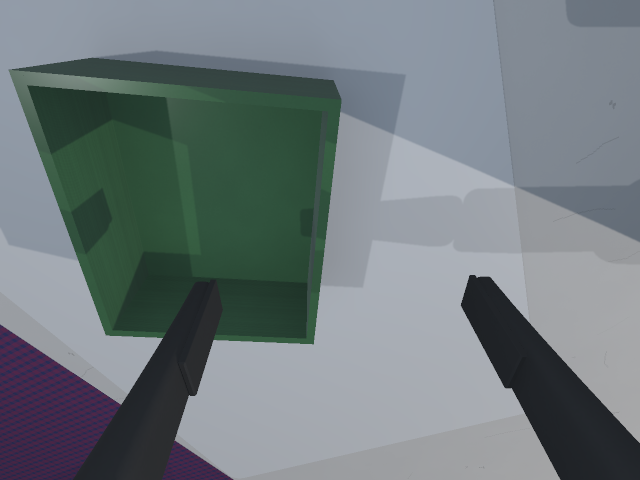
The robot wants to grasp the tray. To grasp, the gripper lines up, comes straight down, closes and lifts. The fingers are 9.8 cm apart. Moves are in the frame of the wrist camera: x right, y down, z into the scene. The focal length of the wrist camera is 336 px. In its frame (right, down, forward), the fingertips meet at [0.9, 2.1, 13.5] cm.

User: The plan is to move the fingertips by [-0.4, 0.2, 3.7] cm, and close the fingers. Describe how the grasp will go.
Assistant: It's held firmly, and lifts cleanly.

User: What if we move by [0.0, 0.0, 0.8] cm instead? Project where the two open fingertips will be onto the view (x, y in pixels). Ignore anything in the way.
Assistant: [225, 291] and [456, 287]

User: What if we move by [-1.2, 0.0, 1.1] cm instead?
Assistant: [199, 290] and [425, 286]

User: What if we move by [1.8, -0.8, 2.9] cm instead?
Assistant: [274, 268] and [475, 265]

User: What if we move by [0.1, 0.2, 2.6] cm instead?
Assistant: [238, 290] and [442, 286]
